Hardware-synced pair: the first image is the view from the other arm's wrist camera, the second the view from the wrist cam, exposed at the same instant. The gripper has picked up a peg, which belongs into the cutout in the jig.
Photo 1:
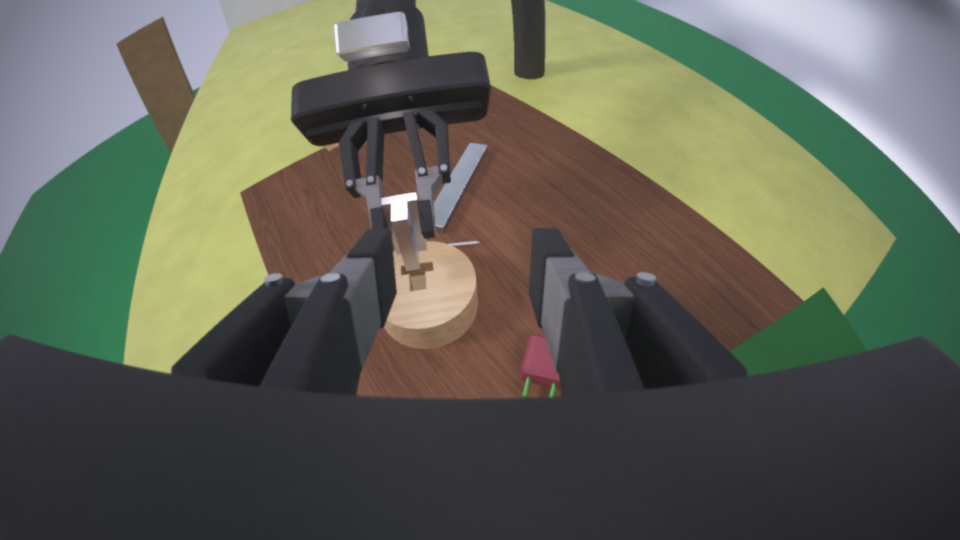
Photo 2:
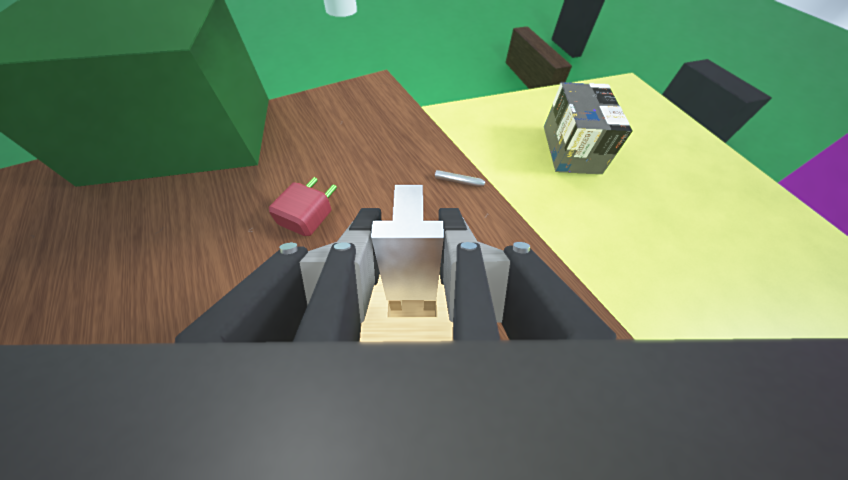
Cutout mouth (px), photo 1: [417, 276]
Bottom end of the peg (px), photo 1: [412, 257]
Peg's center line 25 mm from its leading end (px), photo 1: [406, 235]
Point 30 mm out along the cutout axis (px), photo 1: [410, 252]
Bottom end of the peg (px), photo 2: [411, 277]
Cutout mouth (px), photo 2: [412, 293]
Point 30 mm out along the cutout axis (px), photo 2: [411, 268]
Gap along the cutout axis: 22.3 mm
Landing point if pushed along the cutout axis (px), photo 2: [412, 295]
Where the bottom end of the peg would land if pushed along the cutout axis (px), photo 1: [417, 275]

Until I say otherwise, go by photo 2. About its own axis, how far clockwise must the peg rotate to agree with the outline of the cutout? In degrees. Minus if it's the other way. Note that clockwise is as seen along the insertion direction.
0.0

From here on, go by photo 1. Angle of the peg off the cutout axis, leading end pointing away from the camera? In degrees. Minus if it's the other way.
0.4
